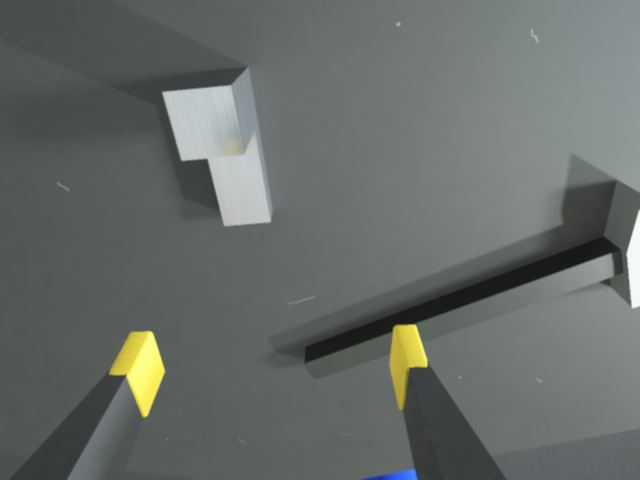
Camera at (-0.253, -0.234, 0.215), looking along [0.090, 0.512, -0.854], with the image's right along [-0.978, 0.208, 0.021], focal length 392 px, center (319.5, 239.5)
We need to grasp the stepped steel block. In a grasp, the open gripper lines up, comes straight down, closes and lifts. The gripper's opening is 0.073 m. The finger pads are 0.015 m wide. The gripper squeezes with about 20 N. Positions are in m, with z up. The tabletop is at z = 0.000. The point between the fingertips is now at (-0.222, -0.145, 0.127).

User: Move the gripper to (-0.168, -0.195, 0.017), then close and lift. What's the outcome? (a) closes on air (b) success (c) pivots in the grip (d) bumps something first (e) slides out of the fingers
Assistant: d

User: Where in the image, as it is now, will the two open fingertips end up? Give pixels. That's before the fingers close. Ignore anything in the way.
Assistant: (88, 134) and (234, 131)

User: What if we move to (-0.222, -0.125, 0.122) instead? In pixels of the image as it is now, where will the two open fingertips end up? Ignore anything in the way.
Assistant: (188, 378) and (394, 373)

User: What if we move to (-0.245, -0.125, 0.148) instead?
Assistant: (240, 442) and (490, 435)
